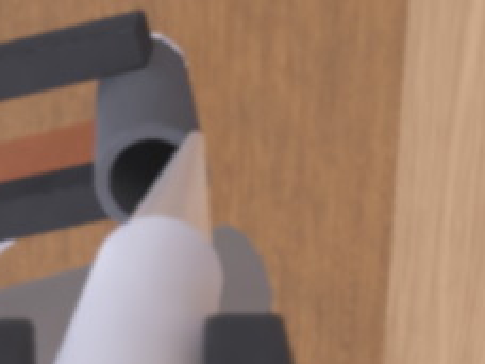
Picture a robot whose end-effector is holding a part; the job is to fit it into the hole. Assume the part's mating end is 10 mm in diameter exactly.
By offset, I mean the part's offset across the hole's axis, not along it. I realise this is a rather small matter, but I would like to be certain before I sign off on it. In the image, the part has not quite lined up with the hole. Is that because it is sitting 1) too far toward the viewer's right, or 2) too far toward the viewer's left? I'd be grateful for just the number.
1
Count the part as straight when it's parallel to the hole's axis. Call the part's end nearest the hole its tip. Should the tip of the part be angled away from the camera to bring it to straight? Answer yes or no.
no
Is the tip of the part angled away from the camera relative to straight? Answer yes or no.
yes
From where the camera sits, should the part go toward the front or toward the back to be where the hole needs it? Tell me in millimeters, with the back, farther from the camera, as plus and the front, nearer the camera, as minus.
+4.6 mm
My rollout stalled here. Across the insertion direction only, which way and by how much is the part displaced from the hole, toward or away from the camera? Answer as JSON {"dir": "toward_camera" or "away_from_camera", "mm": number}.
{"dir": "toward_camera", "mm": 4.6}
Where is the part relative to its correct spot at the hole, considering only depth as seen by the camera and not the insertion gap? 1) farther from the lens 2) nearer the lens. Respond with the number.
2
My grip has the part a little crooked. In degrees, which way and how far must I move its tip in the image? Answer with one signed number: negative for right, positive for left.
7°
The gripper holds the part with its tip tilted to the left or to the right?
The tip is tilted to the right.
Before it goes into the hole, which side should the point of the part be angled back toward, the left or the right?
It should be angled back toward the left.
